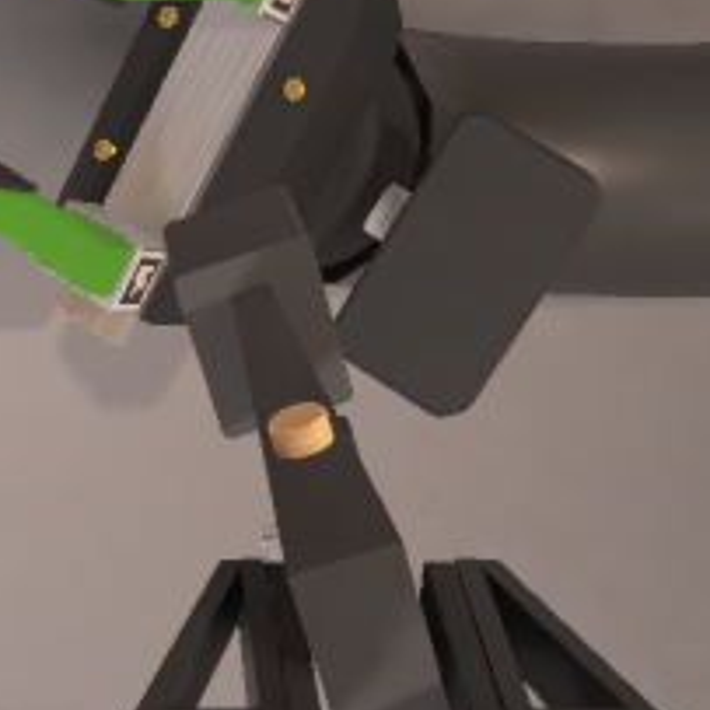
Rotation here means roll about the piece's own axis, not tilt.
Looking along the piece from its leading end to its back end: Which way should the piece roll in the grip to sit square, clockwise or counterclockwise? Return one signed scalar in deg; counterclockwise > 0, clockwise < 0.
18

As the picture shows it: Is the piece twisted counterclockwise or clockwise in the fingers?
Counterclockwise

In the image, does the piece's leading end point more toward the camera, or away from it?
Away
